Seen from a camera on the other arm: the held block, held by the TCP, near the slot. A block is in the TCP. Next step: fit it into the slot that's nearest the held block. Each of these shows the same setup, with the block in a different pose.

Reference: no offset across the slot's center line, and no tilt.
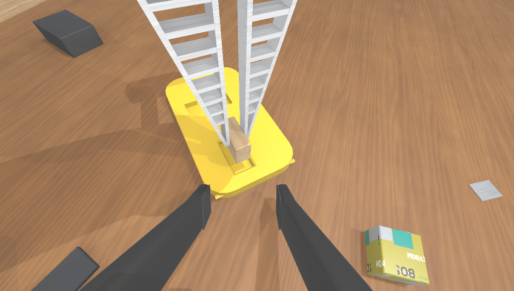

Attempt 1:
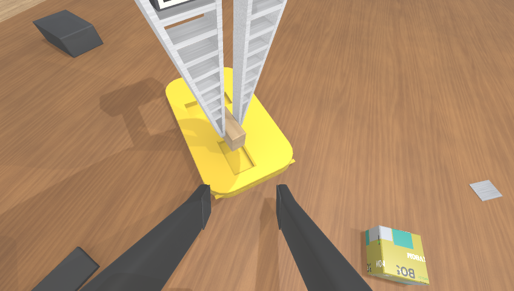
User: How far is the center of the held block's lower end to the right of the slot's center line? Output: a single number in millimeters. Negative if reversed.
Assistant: -4.7
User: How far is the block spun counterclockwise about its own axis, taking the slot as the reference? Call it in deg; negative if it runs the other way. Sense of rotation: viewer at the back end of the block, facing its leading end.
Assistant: +7
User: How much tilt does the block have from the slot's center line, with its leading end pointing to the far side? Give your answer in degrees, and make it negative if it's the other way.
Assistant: +6
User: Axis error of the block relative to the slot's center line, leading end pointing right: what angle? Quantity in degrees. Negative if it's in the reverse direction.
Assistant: -2
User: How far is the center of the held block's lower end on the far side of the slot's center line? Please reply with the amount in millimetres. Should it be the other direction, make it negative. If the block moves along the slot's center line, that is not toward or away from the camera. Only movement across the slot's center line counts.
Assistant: +12.3
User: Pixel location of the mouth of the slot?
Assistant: [235, 152]
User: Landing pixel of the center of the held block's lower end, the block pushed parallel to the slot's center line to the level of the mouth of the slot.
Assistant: [229, 141]
